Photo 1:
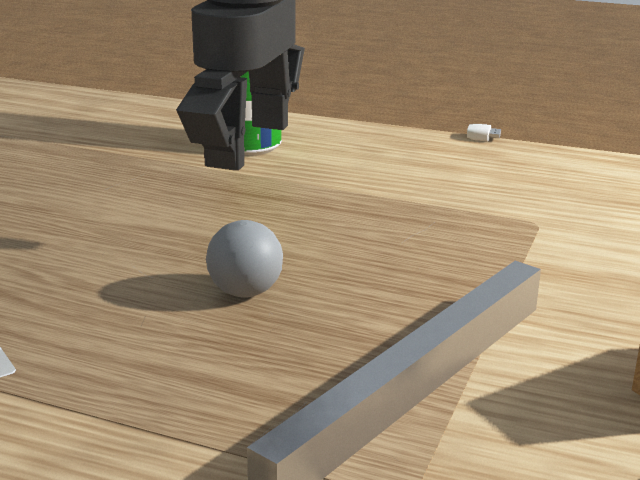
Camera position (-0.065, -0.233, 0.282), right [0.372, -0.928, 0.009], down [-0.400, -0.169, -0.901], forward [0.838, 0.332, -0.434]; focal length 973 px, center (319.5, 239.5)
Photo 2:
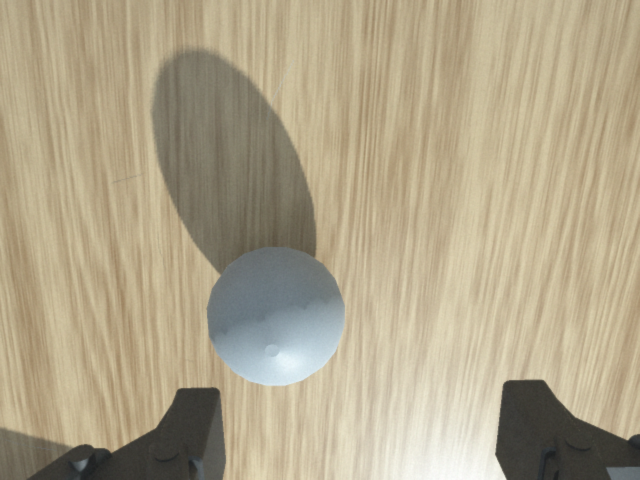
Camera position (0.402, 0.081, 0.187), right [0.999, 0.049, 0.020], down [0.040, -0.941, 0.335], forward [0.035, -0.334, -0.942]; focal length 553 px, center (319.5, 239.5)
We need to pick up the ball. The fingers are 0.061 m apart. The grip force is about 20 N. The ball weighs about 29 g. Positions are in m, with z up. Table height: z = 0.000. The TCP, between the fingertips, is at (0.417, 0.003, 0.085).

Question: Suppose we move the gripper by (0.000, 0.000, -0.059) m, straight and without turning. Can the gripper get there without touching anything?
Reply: No.

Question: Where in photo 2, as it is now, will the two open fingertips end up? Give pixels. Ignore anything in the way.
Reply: (250, 307) and (439, 302)

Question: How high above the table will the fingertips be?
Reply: 0.026 m

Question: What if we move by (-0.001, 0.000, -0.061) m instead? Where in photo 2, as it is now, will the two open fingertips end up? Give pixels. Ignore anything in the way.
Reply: (246, 304) and (434, 300)

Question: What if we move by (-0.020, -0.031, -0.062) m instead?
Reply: (191, 380) and (368, 376)

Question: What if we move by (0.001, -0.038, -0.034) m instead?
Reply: (245, 458) and (446, 452)
